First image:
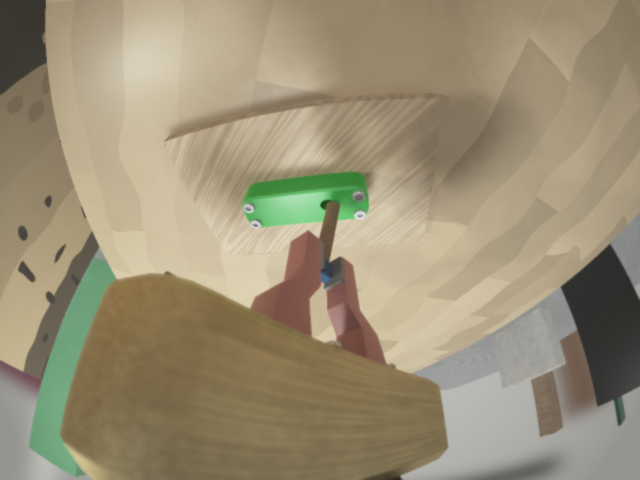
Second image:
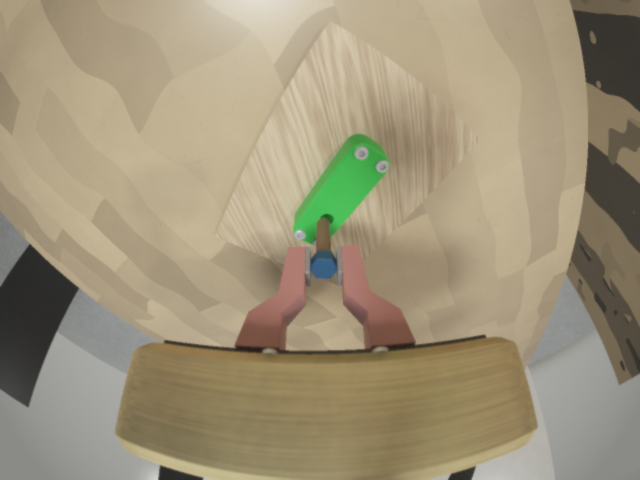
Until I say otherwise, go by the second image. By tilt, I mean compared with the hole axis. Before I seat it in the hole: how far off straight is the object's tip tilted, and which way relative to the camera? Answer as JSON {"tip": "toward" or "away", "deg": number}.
{"tip": "away", "deg": 12}
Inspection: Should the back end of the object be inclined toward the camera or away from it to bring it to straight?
The back end should be inclined 12° away from the camera.
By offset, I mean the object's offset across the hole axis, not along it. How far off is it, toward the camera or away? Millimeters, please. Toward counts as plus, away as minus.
-2.6 mm
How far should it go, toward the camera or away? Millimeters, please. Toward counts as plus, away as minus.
+2.6 mm
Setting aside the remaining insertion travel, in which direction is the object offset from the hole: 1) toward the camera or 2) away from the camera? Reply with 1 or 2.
2
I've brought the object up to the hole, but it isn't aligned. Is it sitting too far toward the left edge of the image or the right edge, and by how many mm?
The left edge, 2.2 mm
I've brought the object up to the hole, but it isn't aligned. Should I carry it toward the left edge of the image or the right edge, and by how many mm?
The right edge, 2.2 mm
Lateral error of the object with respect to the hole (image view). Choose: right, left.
Left
